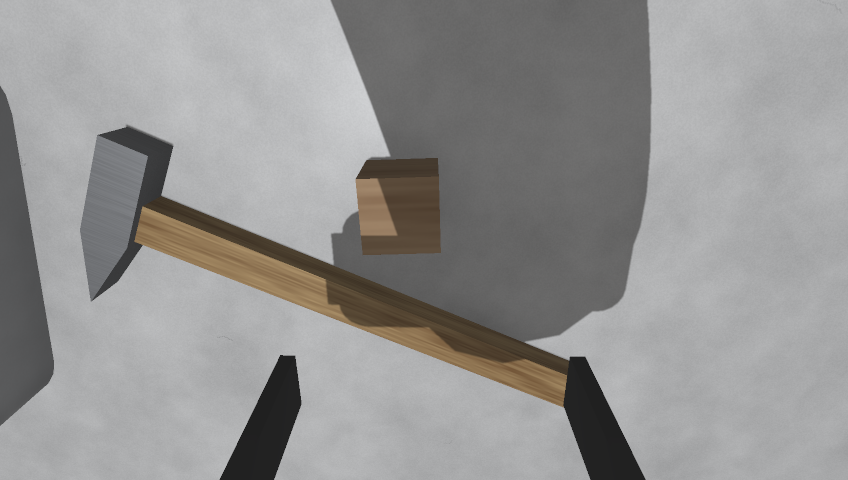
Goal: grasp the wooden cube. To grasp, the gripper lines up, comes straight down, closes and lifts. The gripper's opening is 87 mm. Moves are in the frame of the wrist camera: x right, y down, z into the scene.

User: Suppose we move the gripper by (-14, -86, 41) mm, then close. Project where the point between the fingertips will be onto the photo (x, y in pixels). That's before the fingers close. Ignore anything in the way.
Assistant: (396, 140)

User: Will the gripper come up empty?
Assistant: Yes
